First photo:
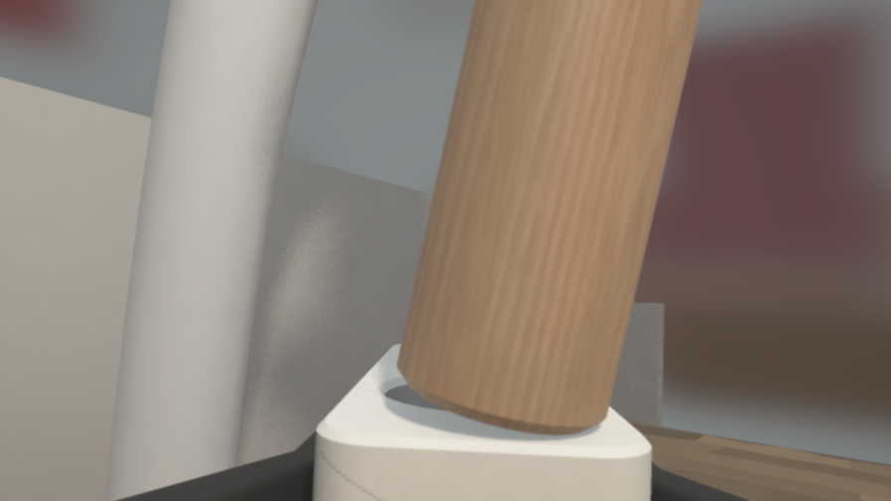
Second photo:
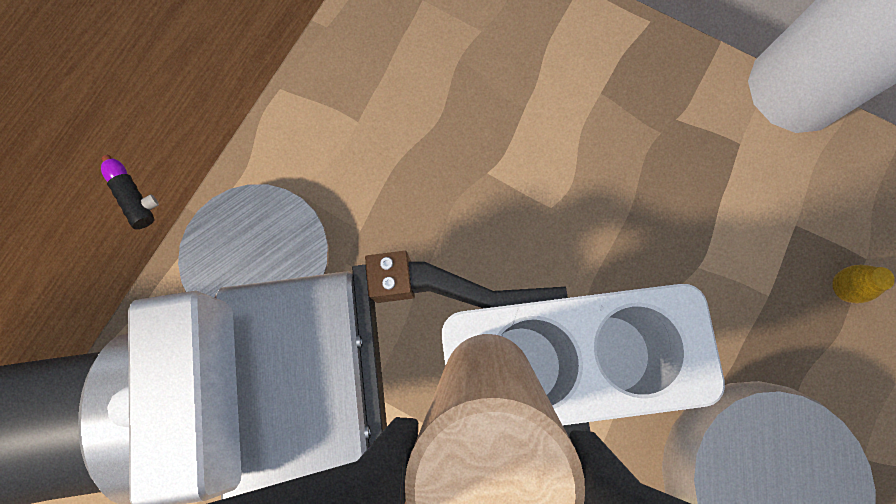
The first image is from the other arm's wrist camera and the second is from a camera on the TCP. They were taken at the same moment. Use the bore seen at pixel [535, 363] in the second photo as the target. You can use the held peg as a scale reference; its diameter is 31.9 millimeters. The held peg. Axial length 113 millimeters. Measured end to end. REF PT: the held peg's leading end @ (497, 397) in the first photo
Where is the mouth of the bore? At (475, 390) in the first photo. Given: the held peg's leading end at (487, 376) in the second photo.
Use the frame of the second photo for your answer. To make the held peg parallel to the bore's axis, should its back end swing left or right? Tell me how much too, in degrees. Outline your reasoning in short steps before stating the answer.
Tip at (487, 376)
50 mm back along its center line: (489, 408)
If it were straight, that would be at (498, 376)
The difference has a component of 9.4 px left
At about 3.54 px/mm, that's 9.4 / 3.54 = 2.7 mm
Its back end leans asin(2.7 / 50) = 3° that way, so its tip points right
So: right, 3°

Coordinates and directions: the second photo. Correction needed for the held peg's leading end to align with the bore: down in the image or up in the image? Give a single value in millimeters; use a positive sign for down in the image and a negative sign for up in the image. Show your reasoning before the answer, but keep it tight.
Tip at (487, 376), bore at (535, 363)
Gap along the axis ≈ 2.7 mm
Pushed straight in, it lands at (487, 376)
Its miss has a component of 13.5 px down in the image
Scale that way ≈ 2.73 px/mm
Offset = 13.5 / 2.73 = 4.9 mm
So: -4.9

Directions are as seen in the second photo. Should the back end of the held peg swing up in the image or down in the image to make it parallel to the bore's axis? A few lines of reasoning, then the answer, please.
Tip at (487, 376)
50 mm back along its center line: (489, 408)
If it were straight, that would be at (498, 376)
The difference has a component of 32.4 px down in the image
At about 3.64 px/mm, that's 32.4 / 3.64 = 8.9 mm
Its back end leans asin(8.9 / 50) = 10° that way, so its tip points up in the image
So: up
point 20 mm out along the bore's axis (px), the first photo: (479, 281)
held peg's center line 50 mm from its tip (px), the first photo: (569, 70)
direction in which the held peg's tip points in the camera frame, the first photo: [-0.21, 0.98, 0.04]
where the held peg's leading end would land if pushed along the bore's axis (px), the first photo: (496, 415)

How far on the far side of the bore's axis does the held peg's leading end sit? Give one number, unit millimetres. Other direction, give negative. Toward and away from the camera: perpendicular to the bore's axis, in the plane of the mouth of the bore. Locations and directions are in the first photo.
-18.3

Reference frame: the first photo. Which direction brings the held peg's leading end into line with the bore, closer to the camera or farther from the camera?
farther

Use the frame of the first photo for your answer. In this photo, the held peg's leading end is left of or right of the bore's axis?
right

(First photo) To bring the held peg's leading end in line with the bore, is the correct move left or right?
left
